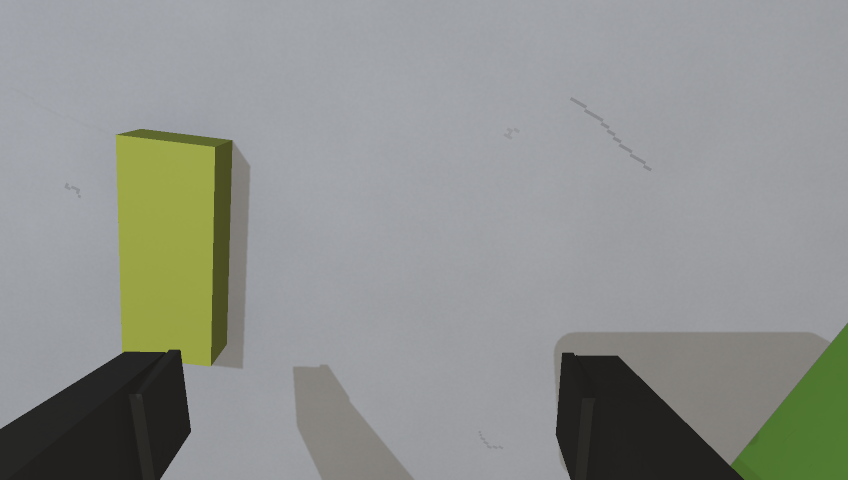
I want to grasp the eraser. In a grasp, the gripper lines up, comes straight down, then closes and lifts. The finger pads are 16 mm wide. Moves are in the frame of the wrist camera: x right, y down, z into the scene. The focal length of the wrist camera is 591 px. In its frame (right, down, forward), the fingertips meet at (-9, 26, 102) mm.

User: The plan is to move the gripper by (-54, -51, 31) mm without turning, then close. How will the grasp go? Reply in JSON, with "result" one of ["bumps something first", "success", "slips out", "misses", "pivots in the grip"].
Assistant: {"result": "success"}

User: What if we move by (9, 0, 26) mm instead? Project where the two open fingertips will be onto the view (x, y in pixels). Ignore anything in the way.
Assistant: (274, 360) and (571, 362)

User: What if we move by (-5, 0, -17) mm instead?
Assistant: (107, 419) and (550, 423)

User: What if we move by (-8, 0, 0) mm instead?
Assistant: (142, 390) and (513, 393)

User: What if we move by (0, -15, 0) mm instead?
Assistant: (187, 303) and (558, 305)

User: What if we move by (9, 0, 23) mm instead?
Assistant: (275, 362) and (577, 365)

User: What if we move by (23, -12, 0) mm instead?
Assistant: (321, 322) and (693, 325)
